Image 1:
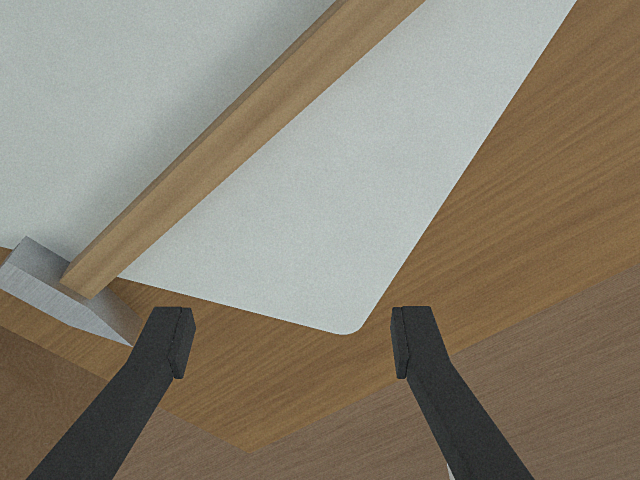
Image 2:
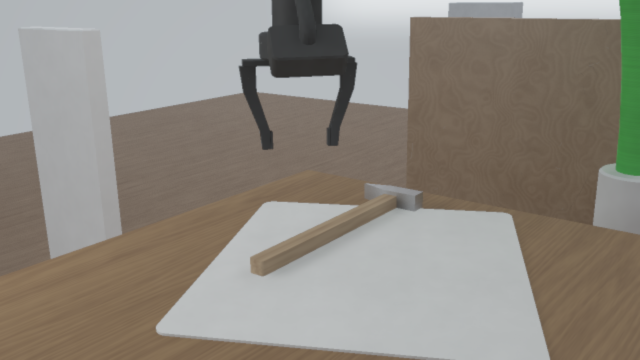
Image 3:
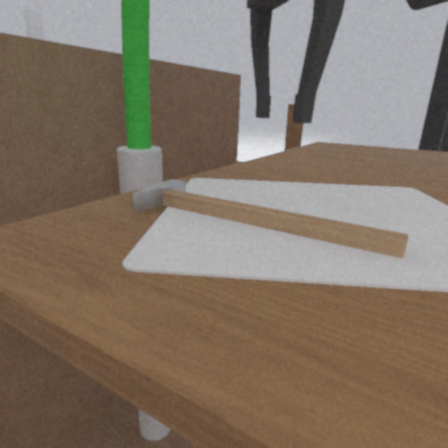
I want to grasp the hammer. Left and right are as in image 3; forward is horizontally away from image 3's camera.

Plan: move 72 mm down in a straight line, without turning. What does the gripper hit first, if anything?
Nothing
